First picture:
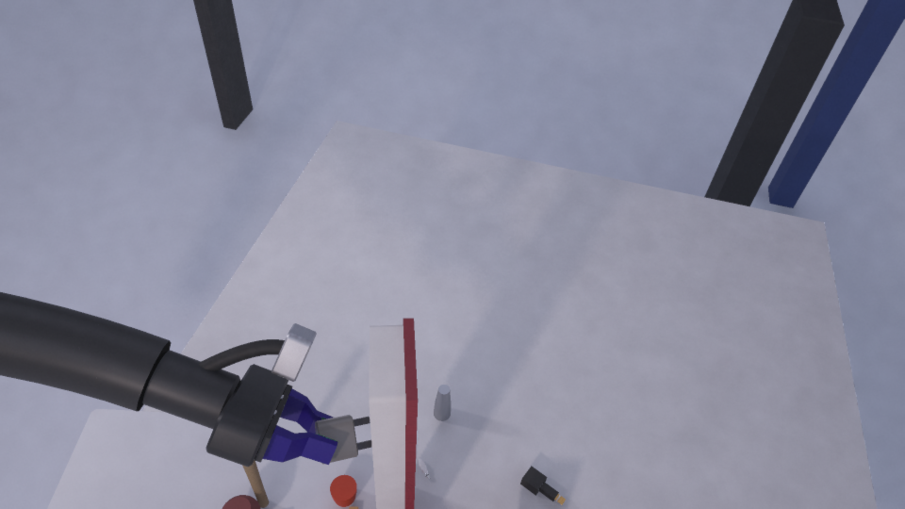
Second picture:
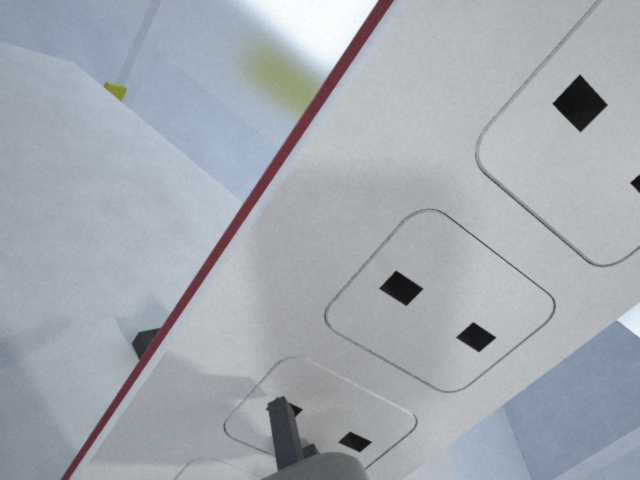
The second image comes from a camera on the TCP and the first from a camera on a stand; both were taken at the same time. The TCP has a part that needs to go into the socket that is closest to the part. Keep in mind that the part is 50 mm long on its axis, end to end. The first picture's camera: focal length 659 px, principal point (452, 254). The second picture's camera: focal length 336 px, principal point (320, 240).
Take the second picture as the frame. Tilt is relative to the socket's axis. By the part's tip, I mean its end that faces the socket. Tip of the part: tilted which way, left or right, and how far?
14.1° to the left
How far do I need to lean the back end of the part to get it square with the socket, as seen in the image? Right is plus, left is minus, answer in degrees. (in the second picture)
-14.1°
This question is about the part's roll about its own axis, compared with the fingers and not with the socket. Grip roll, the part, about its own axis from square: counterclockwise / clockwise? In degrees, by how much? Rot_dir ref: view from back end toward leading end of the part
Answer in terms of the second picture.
counterclockwise, 17.7°
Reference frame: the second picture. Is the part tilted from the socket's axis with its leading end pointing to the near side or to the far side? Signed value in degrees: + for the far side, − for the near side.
-3.5
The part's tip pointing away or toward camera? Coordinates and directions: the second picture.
toward
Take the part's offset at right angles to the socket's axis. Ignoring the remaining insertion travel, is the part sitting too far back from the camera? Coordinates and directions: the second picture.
No.
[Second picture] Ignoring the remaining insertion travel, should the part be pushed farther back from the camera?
Yes.
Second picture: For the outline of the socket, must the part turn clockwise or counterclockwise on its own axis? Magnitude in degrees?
counterclockwise, 36.3°
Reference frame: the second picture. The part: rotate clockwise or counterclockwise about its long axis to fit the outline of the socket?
counterclockwise
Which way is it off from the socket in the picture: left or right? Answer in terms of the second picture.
Left
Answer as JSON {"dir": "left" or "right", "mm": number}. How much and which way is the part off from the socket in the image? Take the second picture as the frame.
{"dir": "left", "mm": 6.1}
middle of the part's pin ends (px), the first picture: (371, 431)
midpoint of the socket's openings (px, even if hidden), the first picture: (373, 436)
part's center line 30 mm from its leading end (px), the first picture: (339, 438)
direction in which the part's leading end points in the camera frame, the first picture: [0.94, -0.13, 0.32]
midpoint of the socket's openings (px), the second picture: (321, 426)
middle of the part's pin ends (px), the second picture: (296, 429)
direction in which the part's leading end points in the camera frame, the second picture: [-0.27, -0.47, 0.84]
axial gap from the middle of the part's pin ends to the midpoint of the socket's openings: 2.3 mm
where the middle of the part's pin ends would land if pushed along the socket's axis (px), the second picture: (296, 421)
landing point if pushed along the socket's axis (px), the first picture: (373, 431)
